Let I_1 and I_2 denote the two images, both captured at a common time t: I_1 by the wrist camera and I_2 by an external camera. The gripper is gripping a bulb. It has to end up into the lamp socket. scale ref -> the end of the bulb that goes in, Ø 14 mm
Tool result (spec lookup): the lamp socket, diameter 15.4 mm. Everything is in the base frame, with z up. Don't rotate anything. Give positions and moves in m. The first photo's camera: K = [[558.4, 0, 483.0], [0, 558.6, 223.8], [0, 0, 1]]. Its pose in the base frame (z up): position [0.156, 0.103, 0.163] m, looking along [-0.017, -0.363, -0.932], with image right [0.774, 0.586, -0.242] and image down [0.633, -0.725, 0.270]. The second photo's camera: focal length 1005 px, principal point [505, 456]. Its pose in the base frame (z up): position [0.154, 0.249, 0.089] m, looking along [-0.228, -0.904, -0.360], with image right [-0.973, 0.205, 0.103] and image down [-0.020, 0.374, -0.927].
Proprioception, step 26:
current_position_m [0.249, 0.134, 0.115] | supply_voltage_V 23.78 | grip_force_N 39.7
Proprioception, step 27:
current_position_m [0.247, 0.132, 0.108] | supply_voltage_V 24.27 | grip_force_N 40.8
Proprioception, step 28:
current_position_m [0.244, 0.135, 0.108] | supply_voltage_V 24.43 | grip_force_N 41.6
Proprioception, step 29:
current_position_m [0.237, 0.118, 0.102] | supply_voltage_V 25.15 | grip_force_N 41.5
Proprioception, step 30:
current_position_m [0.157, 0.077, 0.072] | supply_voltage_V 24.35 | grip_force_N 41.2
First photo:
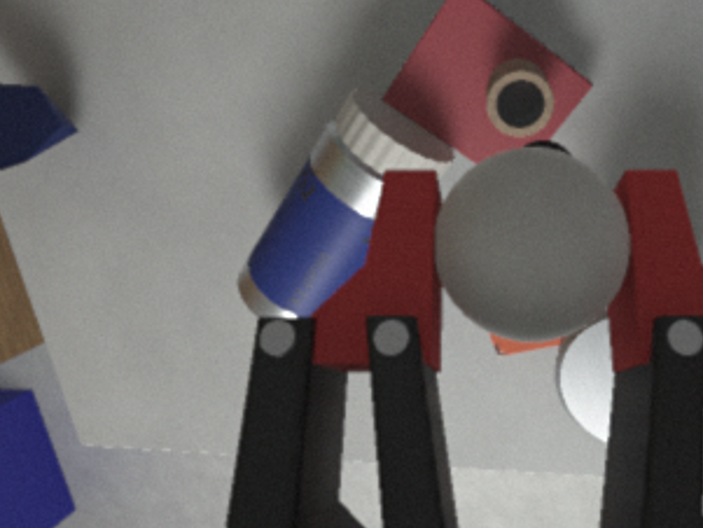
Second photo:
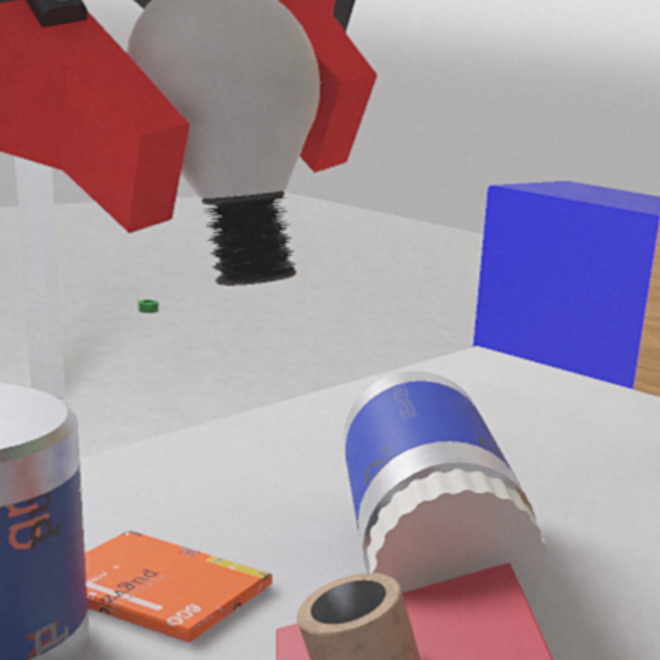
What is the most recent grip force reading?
41.2 N

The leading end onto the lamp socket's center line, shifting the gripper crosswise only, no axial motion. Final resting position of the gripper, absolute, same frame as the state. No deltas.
[0.159, 0.074, 0.071]
